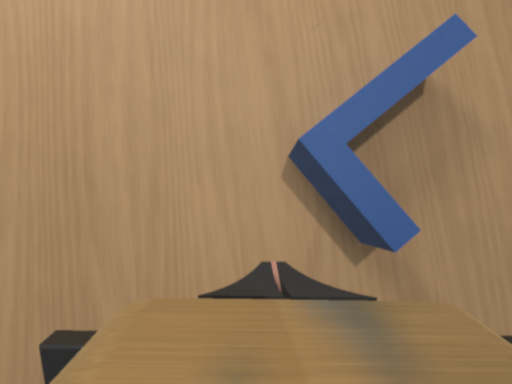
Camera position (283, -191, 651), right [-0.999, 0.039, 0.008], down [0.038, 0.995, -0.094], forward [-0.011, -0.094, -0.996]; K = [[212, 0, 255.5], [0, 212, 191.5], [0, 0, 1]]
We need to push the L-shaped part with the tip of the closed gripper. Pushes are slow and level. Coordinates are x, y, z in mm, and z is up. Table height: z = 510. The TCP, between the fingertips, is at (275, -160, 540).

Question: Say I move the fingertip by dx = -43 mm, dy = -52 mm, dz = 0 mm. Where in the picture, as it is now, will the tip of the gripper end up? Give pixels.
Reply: (349, 168)

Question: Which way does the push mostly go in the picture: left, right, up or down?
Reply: up

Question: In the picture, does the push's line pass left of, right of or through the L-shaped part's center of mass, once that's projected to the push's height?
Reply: Through it

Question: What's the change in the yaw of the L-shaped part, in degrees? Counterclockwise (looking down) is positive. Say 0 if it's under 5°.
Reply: 0
